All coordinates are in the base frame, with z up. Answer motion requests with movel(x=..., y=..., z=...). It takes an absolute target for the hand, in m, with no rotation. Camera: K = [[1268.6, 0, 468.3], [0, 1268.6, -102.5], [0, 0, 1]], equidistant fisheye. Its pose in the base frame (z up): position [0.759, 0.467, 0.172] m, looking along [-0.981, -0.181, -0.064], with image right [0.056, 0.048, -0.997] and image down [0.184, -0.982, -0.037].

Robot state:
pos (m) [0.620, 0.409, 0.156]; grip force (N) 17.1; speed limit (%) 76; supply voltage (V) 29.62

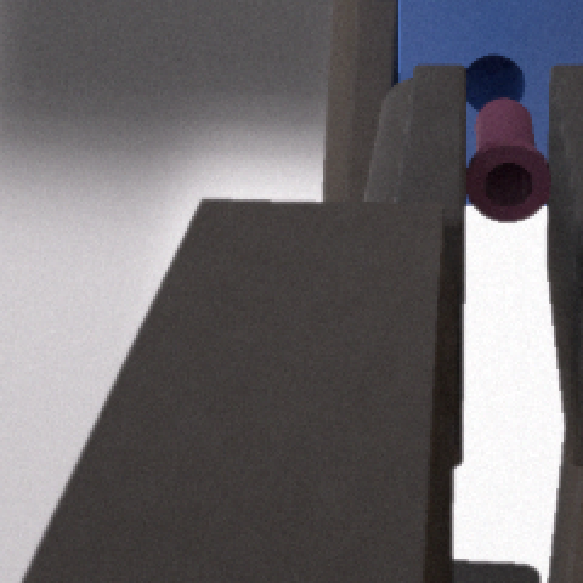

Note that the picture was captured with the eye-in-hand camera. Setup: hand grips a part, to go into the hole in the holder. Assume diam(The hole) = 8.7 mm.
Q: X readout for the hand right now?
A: 0.620
